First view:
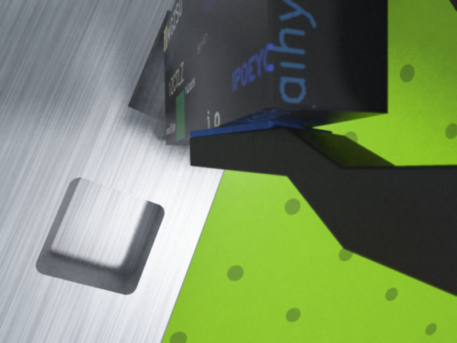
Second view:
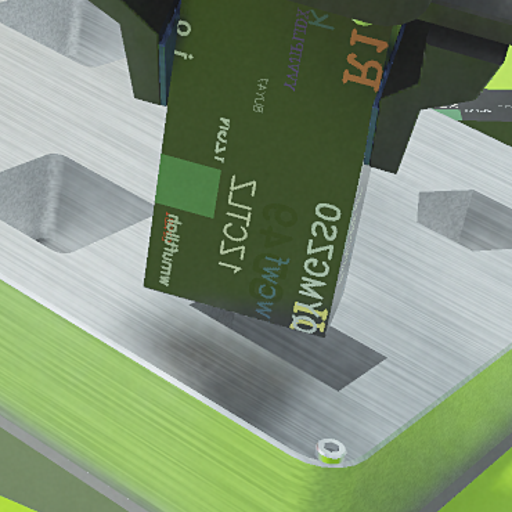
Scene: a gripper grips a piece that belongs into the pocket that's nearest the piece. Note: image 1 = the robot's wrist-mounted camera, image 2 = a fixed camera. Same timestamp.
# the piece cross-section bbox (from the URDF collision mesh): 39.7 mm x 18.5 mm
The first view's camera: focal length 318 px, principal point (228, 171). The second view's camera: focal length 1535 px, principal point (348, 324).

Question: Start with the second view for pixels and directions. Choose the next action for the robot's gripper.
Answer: Twist the piece 22 deg clockwise, as seen from its rear end. Shift the piece 11.0 mm to the right and 3.5 mm further from the camera. Then slide it straight in.
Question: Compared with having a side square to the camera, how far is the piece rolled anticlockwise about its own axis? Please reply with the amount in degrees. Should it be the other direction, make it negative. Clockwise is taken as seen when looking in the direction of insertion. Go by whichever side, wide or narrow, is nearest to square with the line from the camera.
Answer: -10
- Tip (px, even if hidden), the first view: (190, 90)
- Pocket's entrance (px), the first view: (172, 68)
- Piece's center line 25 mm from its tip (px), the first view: (209, 71)
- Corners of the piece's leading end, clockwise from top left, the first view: (164, 33), (212, 39), (214, 144), (166, 144)
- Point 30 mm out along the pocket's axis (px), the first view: (186, 37)
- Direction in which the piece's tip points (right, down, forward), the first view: [-0.34, -0.02, 0.94]
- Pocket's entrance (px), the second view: (288, 331)
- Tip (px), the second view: (244, 291)
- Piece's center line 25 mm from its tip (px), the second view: (262, 191)
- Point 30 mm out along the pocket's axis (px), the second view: (315, 213)
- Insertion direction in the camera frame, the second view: [-0.21, 0.82, 0.53]
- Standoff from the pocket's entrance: 9.7 mm
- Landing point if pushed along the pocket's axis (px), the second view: (237, 328)
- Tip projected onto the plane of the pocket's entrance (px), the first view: (185, 96)
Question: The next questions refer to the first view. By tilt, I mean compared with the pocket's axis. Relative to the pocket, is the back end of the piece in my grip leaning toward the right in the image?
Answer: Yes
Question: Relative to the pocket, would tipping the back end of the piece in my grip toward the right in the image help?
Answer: No
